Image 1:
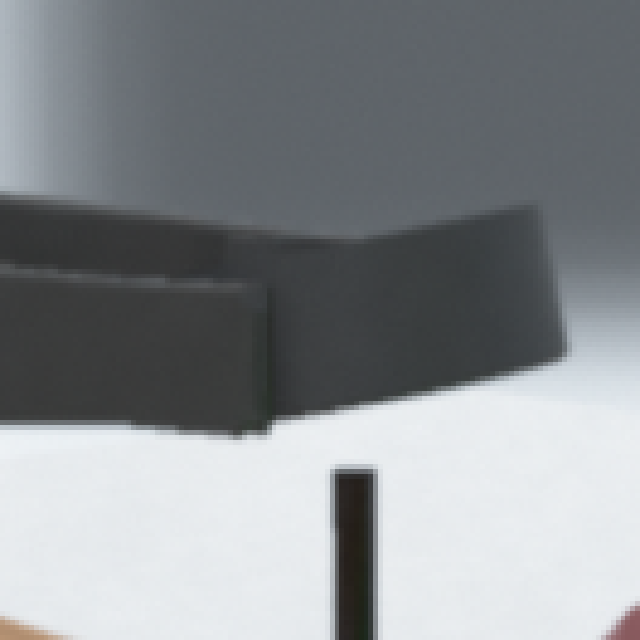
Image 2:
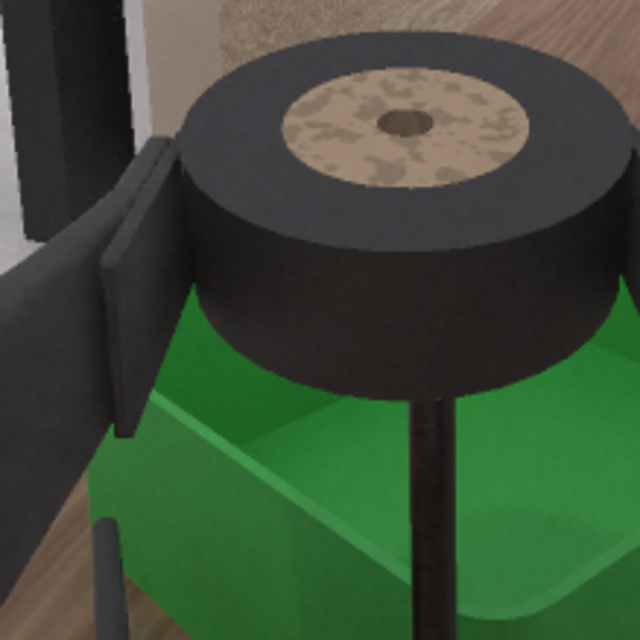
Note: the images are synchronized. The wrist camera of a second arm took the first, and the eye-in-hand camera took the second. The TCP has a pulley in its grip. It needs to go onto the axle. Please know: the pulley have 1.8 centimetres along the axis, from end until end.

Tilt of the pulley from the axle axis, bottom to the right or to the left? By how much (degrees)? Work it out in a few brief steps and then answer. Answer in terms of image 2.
Bottom at [406, 262]
10 mm back along its center line: [405, 186]
If it were straight, that would be at [404, 178]
The difference has a component of 1.0 px to the right
At about 9.15 px/mm, that's 1.0 / 9.15 = 0.1 mm
Its top leans asin(0.1 / 10) = 1° that way, so its bottom points to the left
Answer: 1° left
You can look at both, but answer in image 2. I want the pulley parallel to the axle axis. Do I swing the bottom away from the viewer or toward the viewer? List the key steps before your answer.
If it were straight, the pulley would be seen about 67° from end-on
It's seen about 55° from end-on
Its top leans 67 - 55 = 12° toward the viewer, so its bottom points away from the viewer
Answer: toward
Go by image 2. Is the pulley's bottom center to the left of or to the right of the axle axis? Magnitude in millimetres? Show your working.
Bottom at [406, 262], axle at [430, 331]
Gap along the axis ≈ 8.4 mm
Pushed straight on, it lands at [407, 330]
Its miss has a component of 23.1 px to the left
Scale that way ≈ 8.77 px/mm
Offset = 23.1 / 8.77 = 2.6 mm
Answer: 2.6 mm left
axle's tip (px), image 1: [354, 470]
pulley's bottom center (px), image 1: [367, 395]
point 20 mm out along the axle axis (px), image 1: [353, 298]
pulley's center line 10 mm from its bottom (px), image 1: [350, 310]
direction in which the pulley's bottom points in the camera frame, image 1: [0.20, 0.98, 0.04]
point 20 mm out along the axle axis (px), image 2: [428, 164]
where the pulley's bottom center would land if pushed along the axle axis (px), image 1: [367, 466]
